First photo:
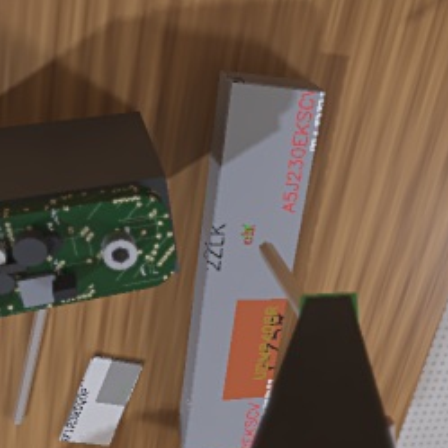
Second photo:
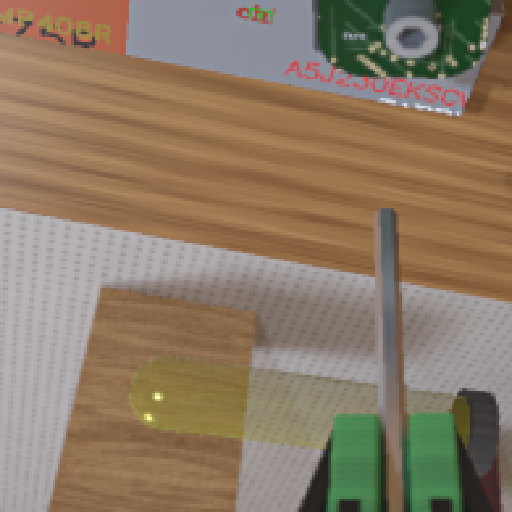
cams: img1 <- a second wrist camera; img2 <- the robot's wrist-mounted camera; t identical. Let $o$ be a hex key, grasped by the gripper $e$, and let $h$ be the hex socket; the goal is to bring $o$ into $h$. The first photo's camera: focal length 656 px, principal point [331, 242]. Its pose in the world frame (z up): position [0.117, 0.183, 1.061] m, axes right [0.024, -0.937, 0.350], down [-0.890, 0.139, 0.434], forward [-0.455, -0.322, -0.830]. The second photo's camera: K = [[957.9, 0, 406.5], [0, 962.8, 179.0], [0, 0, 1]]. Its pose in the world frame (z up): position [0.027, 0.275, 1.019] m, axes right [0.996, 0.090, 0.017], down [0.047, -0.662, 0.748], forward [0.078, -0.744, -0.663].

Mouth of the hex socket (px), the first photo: [120, 255]
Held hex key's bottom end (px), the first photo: [265, 248]
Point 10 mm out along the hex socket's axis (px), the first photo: [124, 273]
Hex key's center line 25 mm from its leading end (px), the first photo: [294, 293]
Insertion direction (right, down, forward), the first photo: [-0.35, -0.43, 0.83]
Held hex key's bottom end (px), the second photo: [385, 213]
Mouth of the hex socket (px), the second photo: [412, 38]
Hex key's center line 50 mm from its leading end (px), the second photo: [394, 484]
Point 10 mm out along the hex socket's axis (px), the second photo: [413, 82]
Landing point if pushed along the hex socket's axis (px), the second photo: [385, 193]
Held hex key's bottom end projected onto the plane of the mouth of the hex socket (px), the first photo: [260, 240]
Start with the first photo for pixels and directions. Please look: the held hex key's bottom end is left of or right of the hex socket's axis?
Right
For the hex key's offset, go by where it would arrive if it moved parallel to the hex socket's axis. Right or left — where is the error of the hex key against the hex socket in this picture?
Right
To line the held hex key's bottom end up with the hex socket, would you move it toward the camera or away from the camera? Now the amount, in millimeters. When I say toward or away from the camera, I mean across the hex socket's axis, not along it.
Toward, 11 mm
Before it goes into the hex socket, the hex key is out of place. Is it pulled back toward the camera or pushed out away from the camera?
Pushed out
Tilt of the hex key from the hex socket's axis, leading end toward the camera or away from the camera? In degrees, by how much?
Away, 1.4 degrees
